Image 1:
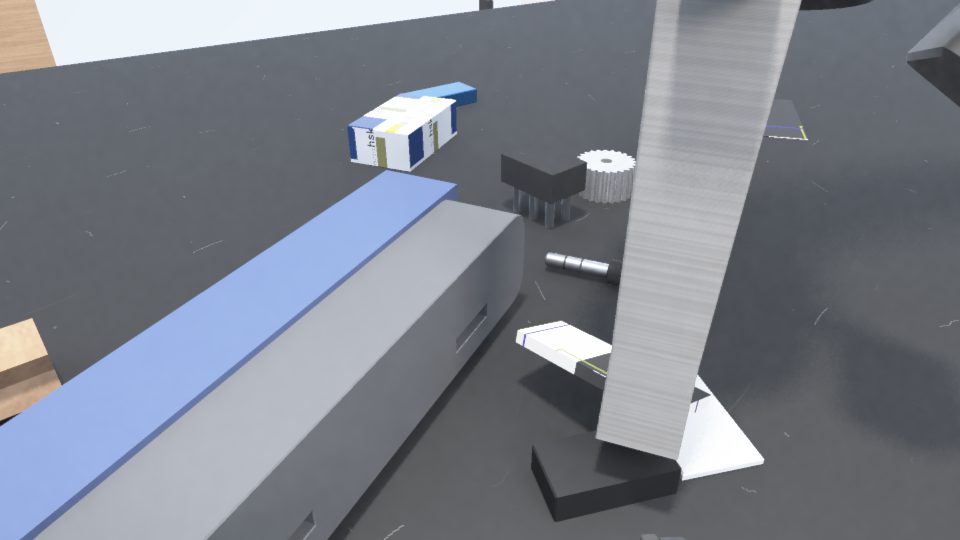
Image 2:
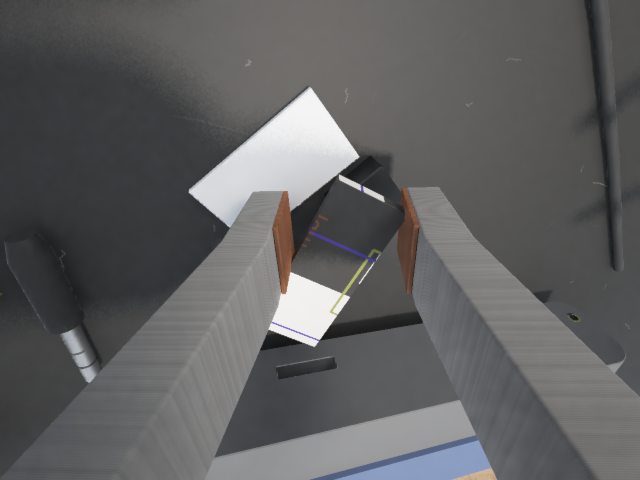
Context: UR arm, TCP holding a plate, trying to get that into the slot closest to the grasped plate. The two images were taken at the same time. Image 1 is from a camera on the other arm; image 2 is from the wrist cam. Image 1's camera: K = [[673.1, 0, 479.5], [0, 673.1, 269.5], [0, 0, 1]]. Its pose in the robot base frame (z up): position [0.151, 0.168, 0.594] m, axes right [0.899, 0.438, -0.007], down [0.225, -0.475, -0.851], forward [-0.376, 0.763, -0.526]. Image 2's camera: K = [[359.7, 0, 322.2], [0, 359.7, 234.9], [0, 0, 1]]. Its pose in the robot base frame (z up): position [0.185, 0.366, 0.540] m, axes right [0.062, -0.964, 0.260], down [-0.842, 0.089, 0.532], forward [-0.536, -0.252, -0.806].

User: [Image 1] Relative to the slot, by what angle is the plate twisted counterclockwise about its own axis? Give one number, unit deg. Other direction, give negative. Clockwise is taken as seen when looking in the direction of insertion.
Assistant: -18
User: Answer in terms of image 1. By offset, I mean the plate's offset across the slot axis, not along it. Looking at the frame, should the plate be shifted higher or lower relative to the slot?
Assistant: Lower
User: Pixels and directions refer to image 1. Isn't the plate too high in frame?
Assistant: Yes
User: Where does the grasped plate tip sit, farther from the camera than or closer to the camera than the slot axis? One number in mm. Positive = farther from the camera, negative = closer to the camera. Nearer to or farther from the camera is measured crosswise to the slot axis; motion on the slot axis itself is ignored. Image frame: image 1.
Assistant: 6.7
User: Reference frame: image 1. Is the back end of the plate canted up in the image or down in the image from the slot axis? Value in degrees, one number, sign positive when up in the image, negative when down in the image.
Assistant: -10
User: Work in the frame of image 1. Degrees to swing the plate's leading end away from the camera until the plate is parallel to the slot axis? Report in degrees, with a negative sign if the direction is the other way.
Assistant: -21
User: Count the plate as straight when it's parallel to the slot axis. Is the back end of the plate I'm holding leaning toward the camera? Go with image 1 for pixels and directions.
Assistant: Yes.
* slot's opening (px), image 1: (472, 327)
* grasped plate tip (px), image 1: (538, 331)
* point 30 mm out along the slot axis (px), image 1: (550, 350)
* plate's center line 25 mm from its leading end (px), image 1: (593, 359)
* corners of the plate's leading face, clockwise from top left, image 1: (517, 329), (560, 320), (558, 332), (515, 341)
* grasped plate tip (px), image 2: (286, 331)
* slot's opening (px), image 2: (307, 367)
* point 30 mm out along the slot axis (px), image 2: (310, 313)
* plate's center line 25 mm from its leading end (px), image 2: (317, 283)
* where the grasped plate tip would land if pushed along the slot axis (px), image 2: (286, 370)
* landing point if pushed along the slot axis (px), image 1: (482, 315)
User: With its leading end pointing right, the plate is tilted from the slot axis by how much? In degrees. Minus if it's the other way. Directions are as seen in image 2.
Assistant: -23
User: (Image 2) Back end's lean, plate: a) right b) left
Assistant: a
